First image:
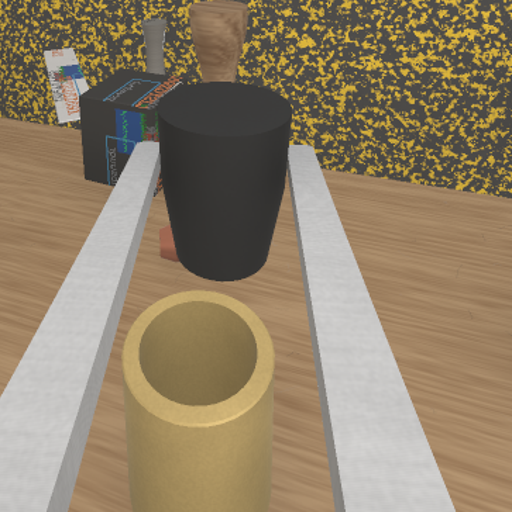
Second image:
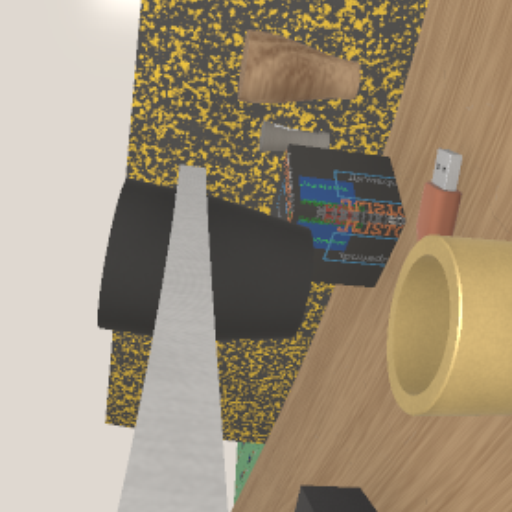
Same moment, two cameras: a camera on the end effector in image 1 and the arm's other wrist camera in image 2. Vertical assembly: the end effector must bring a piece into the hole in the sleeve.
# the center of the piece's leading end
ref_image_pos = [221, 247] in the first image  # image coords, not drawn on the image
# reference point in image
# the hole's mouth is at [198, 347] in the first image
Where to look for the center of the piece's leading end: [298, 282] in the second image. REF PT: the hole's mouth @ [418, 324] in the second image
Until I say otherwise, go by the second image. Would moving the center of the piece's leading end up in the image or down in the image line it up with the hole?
Down
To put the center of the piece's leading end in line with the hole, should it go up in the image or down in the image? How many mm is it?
Down, 6.4 mm
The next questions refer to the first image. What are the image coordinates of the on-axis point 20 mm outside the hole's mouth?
[196, 278]
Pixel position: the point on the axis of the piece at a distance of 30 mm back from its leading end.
[223, 130]
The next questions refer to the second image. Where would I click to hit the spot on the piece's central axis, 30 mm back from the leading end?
[144, 258]
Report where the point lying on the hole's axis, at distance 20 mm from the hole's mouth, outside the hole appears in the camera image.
[325, 318]
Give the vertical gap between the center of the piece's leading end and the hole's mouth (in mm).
26.3 mm
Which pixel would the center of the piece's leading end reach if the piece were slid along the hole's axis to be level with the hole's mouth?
[423, 293]
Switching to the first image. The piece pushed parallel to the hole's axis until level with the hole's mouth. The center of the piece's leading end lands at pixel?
[222, 339]
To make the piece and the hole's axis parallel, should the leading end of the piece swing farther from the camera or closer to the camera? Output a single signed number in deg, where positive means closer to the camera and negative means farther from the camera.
-1
